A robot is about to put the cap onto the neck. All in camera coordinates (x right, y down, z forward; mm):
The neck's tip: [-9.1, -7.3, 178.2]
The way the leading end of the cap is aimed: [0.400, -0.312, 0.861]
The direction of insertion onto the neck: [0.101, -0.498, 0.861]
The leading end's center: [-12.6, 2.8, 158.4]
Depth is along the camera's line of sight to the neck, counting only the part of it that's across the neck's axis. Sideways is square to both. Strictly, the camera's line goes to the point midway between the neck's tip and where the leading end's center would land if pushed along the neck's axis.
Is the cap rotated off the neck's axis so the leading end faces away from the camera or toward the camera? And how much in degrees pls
away, 3.8°
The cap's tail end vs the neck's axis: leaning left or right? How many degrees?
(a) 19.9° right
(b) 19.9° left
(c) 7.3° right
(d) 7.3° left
b
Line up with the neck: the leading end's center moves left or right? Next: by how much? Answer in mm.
right, 1.5 mm
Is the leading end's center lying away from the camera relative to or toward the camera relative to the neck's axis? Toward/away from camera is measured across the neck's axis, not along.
toward
